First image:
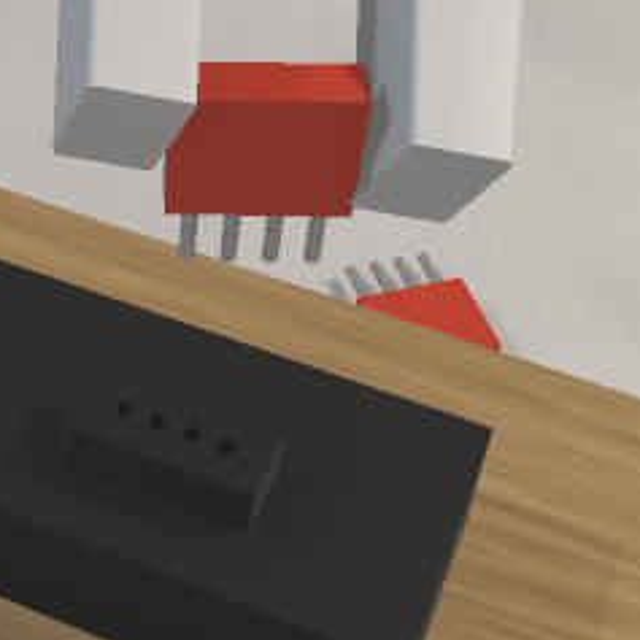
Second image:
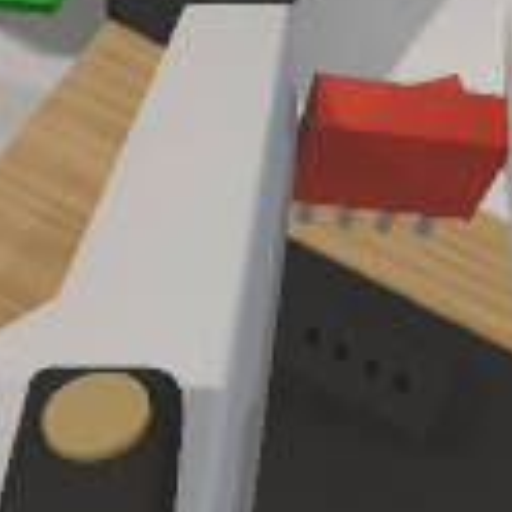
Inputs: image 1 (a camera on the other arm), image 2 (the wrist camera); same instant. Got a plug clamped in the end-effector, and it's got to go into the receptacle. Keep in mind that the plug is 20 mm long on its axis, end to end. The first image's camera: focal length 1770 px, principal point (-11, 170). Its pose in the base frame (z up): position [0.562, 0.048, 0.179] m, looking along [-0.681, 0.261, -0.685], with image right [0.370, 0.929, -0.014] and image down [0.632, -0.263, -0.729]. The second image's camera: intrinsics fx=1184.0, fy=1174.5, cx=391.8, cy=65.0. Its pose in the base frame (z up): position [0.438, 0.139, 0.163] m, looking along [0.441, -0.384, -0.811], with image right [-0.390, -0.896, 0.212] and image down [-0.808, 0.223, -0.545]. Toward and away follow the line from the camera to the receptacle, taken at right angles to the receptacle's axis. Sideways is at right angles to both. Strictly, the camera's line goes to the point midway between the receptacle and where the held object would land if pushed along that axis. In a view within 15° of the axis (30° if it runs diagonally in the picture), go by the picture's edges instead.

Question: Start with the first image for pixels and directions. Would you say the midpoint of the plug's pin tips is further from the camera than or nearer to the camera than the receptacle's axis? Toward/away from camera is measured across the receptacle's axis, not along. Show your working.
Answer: The first image: leading end at (248, 256), receptacle at (174, 426)
The second image: leading end at (363, 224), receptacle at (358, 358)
Let g be the gap along the axis, d the offset away from the first image's camera, and s the offset to the right in the first image
s ≈ 4.9 mm
In the first image it looks 14.8 mm out along the axis: 0.63 g + 0.78 d - 0.02 s = 14.8
In the second image it looks 10.1 mm out along the axis: 0.38 g - 0.87 d - 0.3 s = 10.1
Solving: g = 26.0 mm, d = -1.9 mm
Answer: Nearer
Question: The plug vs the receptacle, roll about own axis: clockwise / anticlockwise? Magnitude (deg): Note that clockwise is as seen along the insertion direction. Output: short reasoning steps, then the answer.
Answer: Across its leading end, its midline runs from (179, 255) to (318, 258)
Matched to the receptacle, that would run from (183, 235) to (315, 278)
So it's rolled about 24° anticlockwise
Answer: Anticlockwise, 24°
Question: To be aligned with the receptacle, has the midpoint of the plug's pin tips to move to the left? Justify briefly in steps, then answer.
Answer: Leading end at (248, 256), receptacle at (174, 426)
Gap along the axis ≈ 26.1 mm
Pushed straight in, it lands at (224, 449)
Its miss has a component of 52.3 px to the right
Scale that way ≈ 10.64 px/mm
Offset = 52.3 / 10.64 = 4.9 mm
Answer: Yes
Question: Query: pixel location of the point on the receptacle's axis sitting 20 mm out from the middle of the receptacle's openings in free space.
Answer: (187, 283)
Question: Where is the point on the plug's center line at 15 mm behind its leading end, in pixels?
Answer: (265, 123)
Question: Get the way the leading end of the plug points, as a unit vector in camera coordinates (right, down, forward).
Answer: [0.02, 0.73, 0.68]
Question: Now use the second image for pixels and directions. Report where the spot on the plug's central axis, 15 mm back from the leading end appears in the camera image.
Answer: (401, 139)
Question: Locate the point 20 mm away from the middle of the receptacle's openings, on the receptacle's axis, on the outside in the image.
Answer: (400, 283)
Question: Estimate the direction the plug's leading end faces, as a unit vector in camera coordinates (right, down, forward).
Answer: [-0.21, 0.54, 0.81]
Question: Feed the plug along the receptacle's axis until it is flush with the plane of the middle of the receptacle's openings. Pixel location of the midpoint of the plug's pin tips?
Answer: (315, 331)
